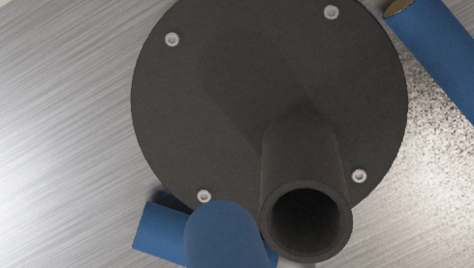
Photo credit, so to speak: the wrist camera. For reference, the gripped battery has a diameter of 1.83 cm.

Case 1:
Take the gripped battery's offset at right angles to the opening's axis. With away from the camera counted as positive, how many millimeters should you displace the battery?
10.7 mm

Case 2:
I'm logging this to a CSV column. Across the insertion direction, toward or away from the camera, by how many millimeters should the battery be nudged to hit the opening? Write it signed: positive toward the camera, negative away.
-10.7

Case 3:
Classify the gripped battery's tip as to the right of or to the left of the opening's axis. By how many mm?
21.9 mm left

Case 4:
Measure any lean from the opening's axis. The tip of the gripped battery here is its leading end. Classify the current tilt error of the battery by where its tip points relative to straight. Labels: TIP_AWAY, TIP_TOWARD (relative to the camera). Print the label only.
TIP_AWAY

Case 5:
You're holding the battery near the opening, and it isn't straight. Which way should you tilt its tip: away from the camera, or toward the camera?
toward

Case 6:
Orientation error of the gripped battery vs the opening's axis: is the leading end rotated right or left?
Left

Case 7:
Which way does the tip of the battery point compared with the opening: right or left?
Left
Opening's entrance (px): (305, 222)
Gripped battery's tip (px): (220, 235)
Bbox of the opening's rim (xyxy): [270, 189, 342, 254]
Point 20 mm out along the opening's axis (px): (308, 255)
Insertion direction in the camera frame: [0.17, -0.22, 0.96]
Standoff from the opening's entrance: 33.9 mm
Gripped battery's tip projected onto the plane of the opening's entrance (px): (228, 182)
